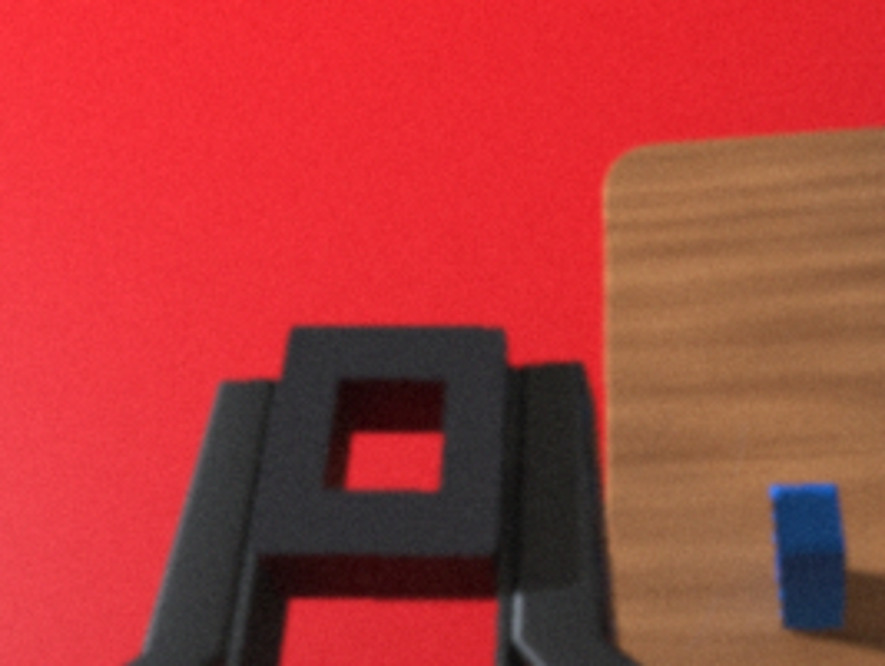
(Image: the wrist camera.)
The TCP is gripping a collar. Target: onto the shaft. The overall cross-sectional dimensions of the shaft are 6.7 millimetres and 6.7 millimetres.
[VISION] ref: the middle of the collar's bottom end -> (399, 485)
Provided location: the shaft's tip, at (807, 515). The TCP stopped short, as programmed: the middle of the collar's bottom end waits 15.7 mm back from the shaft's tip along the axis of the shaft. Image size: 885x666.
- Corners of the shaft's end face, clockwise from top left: (777, 489), (831, 487), (838, 542), (783, 545)
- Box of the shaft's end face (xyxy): [777, 487, 838, 545]
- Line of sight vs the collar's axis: 23°
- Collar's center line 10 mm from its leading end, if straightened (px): (372, 440)
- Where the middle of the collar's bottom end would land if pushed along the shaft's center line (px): (435, 545)
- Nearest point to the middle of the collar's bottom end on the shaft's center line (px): (806, 450)
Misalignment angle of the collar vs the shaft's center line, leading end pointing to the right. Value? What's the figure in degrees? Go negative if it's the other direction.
-8
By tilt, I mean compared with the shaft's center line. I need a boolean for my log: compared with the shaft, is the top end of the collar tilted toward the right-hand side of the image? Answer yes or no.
yes
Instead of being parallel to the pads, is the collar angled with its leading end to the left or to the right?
Left
